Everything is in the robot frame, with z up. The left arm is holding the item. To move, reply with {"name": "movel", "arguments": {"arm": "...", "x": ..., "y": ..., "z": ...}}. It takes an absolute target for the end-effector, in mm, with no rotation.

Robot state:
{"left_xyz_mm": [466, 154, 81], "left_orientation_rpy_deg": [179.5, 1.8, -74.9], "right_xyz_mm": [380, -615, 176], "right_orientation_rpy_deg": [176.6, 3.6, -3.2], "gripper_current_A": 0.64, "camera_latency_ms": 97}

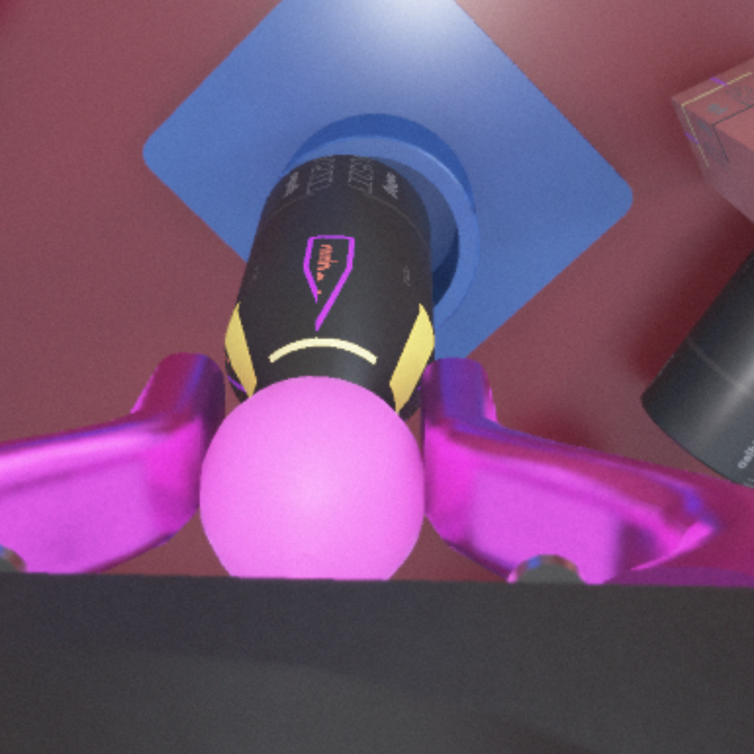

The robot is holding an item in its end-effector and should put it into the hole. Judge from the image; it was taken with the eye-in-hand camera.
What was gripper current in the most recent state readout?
0.64 A
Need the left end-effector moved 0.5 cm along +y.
{"name": "movel", "arguments": {"arm": "left", "x": 466, "y": 159, "z": 81}}
